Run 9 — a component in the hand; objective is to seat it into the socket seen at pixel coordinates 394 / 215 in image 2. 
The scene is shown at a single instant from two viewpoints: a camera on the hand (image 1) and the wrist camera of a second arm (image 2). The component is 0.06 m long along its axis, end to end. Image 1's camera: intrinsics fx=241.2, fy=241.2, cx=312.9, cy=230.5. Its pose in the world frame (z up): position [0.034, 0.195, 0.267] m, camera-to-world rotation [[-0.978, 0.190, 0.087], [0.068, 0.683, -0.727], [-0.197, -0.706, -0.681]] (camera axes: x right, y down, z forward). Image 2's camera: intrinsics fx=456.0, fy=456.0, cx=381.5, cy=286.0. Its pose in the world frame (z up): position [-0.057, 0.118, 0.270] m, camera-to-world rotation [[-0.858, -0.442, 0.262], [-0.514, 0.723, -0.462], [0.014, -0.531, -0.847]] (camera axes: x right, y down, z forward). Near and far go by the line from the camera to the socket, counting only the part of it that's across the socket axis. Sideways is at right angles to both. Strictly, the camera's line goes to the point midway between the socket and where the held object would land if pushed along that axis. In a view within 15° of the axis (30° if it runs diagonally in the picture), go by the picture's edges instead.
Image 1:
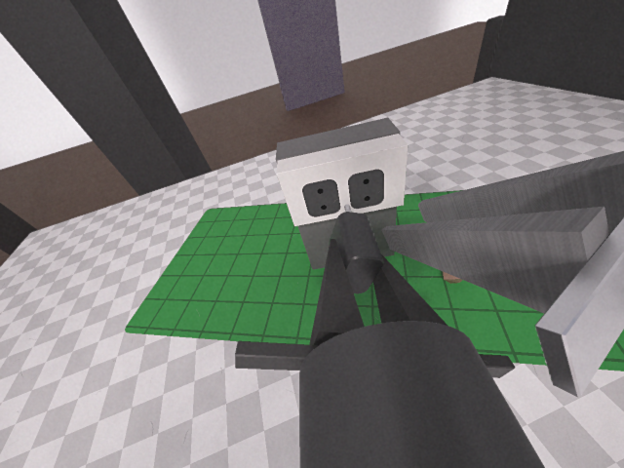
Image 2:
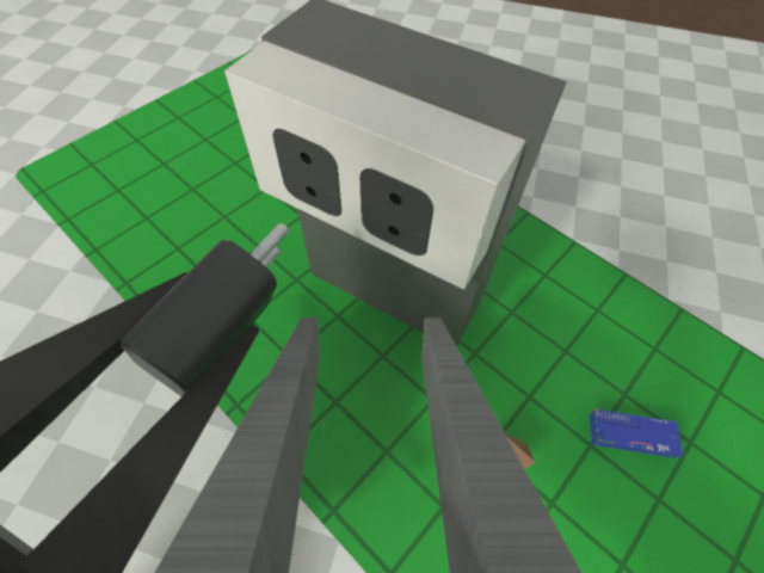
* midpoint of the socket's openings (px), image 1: (366, 190)
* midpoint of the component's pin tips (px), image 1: (343, 215)
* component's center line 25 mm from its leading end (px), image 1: (348, 237)
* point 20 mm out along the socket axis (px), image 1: (371, 203)
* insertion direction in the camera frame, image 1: [-0.07, -0.68, 0.73]
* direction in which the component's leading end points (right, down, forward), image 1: [-0.07, -0.68, 0.73]
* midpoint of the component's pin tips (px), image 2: (280, 238)
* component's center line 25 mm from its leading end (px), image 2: (234, 288)
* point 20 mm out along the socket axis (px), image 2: (367, 250)
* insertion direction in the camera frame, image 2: [0.51, -0.72, 0.46]
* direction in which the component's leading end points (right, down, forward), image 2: [0.51, -0.72, 0.46]
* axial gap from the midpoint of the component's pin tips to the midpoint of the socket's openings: 37 mm
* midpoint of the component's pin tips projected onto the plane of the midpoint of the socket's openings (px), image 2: (337, 176)
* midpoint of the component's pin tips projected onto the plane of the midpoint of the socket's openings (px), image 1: (337, 189)
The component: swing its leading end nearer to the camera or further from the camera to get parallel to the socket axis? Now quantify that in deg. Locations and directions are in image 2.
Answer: 0°
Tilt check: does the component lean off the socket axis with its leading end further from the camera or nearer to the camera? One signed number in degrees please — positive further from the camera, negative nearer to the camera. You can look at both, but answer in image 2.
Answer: 0
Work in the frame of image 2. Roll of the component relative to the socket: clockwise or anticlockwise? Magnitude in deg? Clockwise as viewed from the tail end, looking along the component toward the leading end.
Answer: 23° clockwise
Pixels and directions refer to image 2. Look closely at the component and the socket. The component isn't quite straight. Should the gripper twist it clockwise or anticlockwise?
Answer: anticlockwise
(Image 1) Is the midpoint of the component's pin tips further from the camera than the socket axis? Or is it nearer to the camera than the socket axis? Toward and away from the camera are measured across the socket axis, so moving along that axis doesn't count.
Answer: nearer
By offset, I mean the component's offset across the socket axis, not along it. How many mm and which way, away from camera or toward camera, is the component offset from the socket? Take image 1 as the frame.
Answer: 12 mm toward the camera.
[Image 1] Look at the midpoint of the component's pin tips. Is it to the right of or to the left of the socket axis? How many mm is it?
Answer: 25 mm left
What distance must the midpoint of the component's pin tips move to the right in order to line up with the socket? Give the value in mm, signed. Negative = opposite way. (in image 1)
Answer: 25
